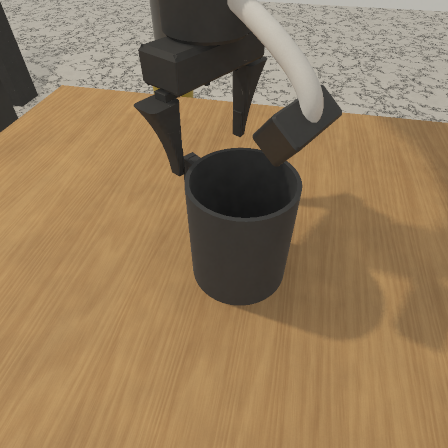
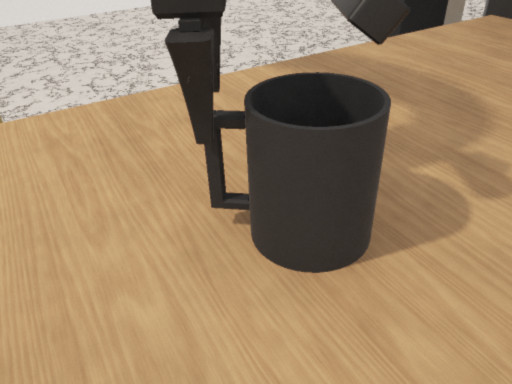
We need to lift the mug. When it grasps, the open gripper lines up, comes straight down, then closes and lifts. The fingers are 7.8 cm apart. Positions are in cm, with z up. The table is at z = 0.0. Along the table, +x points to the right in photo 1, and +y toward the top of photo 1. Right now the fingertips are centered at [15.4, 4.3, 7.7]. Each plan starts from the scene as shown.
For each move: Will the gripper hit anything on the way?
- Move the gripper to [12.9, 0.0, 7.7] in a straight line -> No
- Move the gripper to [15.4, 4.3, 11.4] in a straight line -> No
